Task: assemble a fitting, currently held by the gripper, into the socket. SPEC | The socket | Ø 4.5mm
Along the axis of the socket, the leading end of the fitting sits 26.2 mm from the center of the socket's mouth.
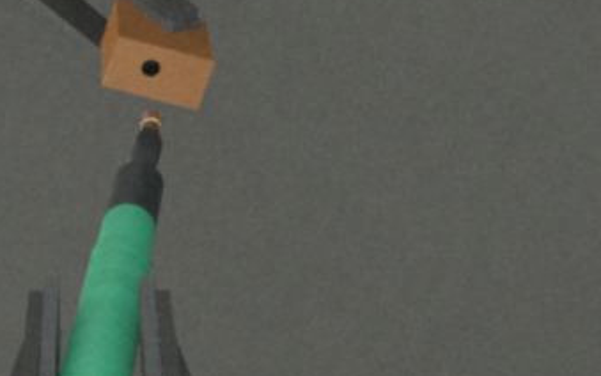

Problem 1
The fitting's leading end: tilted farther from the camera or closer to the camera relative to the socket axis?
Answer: Farther
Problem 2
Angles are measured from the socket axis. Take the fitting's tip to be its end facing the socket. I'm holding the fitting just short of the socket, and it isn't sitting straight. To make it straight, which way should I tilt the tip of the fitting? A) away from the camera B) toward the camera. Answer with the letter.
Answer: B
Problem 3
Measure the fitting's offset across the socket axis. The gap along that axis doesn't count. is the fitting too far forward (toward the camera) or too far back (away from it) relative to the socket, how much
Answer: too far forward, 3 mm
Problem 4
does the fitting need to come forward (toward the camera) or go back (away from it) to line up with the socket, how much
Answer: back, 3 mm
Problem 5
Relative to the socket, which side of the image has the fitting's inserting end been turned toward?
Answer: Right
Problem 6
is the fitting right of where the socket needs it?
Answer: no
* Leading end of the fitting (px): (153, 118)
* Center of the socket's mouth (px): (150, 68)
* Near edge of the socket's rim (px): (150, 59)
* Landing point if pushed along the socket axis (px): (146, 55)
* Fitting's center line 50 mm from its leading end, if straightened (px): (171, 290)
